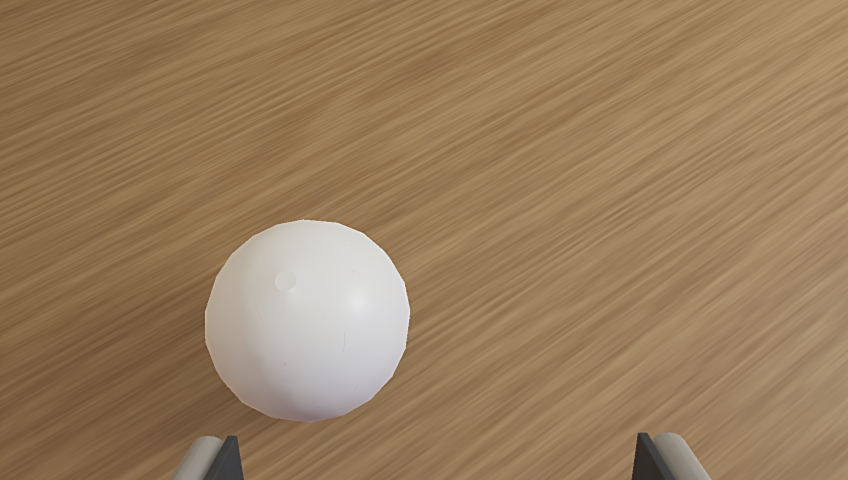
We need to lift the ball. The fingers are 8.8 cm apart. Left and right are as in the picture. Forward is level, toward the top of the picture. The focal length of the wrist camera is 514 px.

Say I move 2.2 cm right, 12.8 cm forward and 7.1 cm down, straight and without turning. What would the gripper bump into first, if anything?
The ball

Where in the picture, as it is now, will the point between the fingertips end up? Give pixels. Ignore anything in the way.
(481, 171)
